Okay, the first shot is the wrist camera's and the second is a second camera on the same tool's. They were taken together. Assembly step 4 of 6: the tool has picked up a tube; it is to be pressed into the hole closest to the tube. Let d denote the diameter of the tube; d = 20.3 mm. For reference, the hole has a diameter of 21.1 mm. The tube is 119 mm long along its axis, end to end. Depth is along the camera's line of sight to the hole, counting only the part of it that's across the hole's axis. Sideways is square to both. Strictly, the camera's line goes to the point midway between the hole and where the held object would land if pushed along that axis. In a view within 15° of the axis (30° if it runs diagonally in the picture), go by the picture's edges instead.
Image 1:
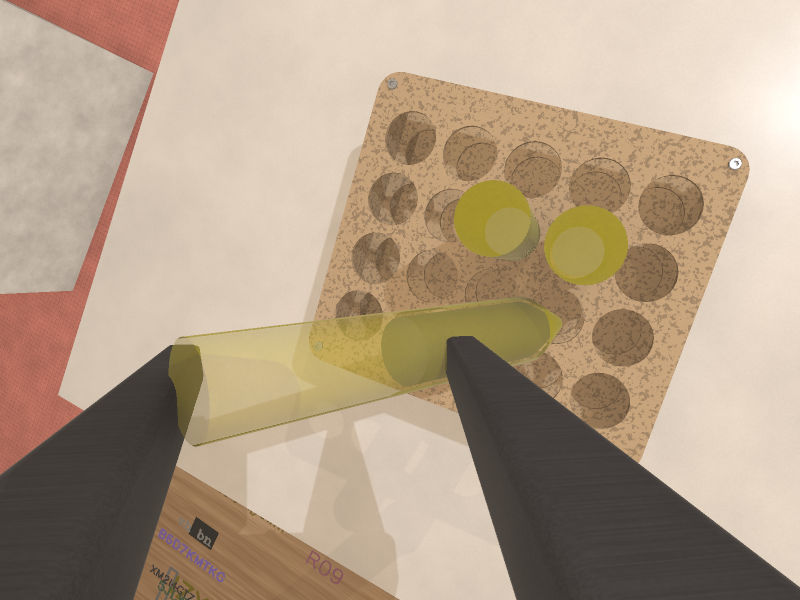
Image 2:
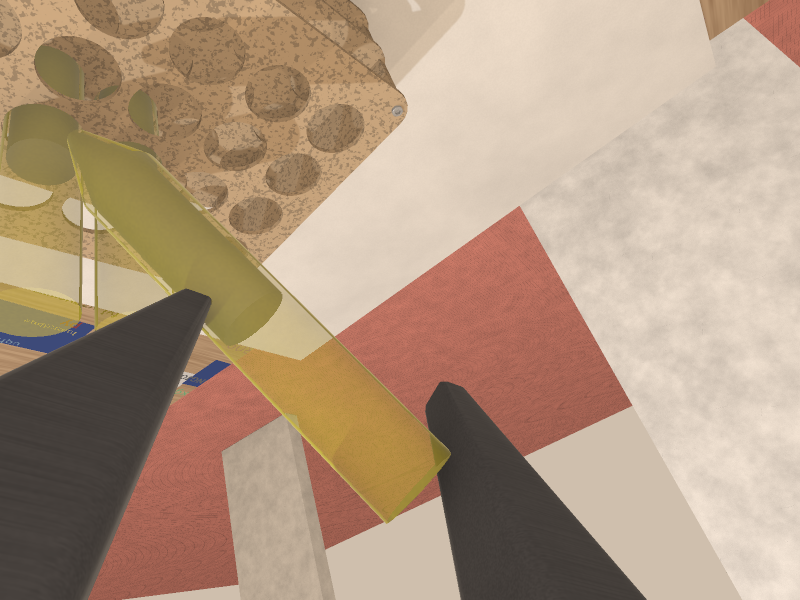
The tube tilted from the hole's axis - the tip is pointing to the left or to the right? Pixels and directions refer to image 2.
left
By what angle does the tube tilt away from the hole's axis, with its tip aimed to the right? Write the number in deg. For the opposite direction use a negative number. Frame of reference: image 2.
-32.8
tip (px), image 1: [555, 323]
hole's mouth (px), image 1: [555, 316]
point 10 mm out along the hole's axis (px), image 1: [554, 318]
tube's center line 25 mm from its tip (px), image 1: [507, 332]
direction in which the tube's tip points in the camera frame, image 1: [0.75, -0.08, 0.65]
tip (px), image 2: [76, 137]
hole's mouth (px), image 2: [79, 72]
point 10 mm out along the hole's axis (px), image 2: [79, 94]
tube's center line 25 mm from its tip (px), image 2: [140, 202]
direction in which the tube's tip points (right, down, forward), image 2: [-0.71, -0.68, 0.17]
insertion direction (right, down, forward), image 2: [-0.29, -0.81, 0.52]
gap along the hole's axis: 28.0 mm
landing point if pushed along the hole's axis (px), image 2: [78, 72]
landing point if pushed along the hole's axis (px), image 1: [555, 316]
